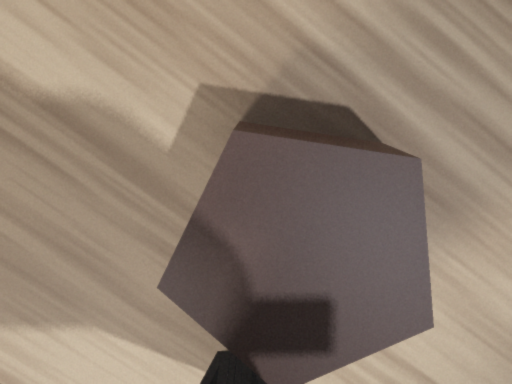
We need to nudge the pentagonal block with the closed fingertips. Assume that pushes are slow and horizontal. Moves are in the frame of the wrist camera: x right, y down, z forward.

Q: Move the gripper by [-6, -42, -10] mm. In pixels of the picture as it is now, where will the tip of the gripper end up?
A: [217, 254]

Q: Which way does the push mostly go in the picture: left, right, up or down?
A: up

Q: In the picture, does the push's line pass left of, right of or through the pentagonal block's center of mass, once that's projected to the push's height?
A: Left of it

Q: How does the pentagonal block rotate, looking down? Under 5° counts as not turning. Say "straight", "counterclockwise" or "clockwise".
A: clockwise
